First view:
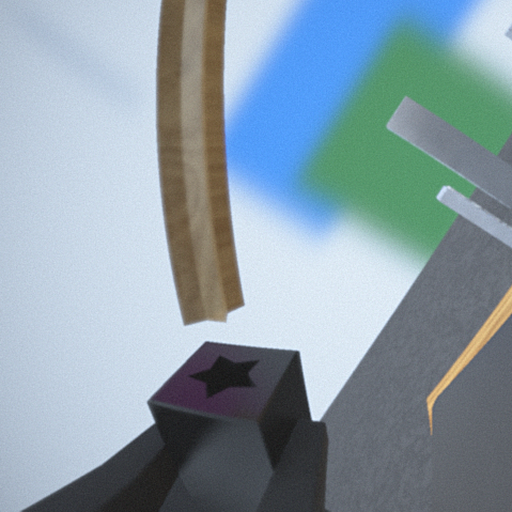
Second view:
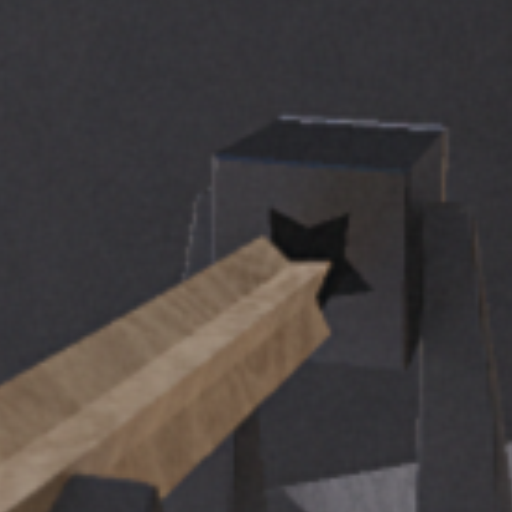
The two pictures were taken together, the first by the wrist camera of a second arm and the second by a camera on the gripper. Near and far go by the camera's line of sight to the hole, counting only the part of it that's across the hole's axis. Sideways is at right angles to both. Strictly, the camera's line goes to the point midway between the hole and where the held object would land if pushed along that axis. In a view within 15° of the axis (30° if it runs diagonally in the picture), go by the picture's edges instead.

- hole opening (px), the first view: [225, 374]
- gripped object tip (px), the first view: [210, 312]
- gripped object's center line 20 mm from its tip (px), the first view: [190, 178]
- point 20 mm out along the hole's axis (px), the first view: [201, 256]
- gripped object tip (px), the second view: [281, 294]
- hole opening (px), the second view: [308, 264]
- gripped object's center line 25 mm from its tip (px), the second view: [188, 364]
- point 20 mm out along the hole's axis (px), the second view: [257, 319]
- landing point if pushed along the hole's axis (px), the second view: [308, 265]
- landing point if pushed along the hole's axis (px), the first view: [225, 375]
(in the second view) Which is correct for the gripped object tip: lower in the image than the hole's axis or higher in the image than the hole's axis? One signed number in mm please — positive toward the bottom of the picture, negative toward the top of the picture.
0.1
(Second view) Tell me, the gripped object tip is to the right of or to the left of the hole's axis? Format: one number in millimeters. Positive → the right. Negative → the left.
0.0
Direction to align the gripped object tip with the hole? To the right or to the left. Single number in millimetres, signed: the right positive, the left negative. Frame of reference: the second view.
0.0
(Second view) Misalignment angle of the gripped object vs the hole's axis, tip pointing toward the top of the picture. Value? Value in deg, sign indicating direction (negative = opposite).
-2.3
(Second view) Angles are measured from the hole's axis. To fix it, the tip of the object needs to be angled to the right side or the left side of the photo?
It needs to be angled to the left side.
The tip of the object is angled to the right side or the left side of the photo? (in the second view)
It is angled to the right side.
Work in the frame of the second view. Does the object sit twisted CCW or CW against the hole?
It sits twisted 17.0° CW.
